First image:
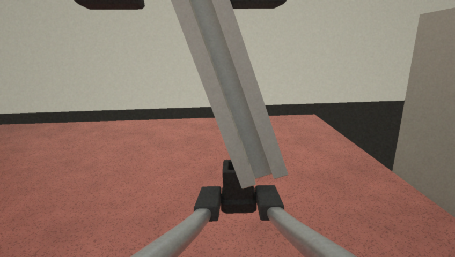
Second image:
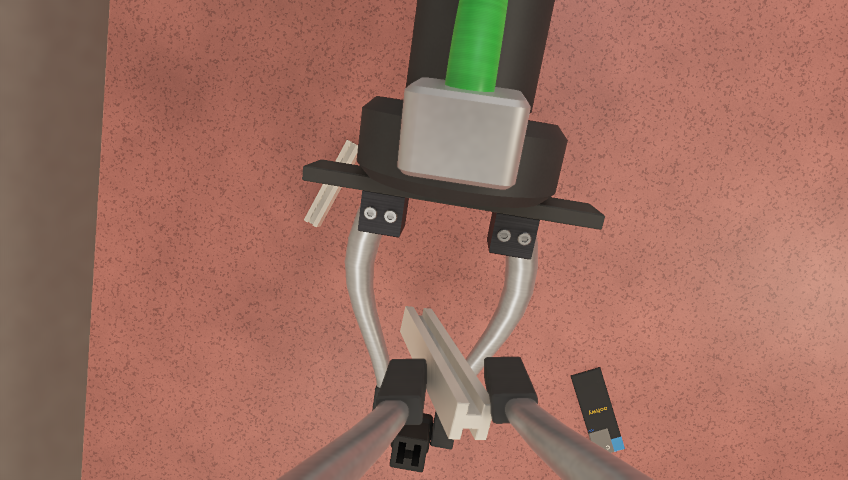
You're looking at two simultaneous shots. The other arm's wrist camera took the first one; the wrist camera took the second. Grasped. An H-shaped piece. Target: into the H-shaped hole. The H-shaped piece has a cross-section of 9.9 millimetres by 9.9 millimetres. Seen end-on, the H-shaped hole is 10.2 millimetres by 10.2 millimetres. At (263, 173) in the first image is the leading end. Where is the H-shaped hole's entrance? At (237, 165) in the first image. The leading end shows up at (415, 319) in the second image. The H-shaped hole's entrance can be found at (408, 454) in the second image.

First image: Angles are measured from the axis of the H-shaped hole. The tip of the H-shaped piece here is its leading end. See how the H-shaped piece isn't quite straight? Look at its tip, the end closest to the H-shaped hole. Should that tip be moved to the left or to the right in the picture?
Left
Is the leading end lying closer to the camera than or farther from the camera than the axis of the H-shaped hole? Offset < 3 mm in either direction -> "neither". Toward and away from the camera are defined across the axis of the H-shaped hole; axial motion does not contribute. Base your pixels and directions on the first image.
Closer
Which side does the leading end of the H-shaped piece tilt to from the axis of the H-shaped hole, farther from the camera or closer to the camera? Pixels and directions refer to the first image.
Closer
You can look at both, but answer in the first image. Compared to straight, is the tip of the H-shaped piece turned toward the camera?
Yes
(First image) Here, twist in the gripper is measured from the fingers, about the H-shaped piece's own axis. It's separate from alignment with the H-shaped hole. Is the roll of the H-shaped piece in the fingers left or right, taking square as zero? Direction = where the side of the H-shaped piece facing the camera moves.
Left
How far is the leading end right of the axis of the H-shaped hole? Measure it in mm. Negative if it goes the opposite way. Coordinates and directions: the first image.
8
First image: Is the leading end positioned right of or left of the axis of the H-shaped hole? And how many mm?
Right, 8 mm
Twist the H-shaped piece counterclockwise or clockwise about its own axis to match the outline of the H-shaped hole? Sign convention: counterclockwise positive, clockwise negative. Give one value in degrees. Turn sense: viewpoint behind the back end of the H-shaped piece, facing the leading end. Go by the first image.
2
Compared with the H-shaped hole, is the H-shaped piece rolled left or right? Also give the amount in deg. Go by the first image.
Left, 2 degrees
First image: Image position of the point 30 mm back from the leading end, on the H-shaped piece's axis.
(216, 40)
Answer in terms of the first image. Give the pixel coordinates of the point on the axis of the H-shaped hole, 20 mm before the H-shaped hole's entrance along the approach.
(236, 128)
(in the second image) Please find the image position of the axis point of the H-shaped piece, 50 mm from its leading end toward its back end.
(457, 395)
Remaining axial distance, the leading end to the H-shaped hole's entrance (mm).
31 mm
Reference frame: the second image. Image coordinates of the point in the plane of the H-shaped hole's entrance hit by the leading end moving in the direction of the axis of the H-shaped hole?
(420, 300)
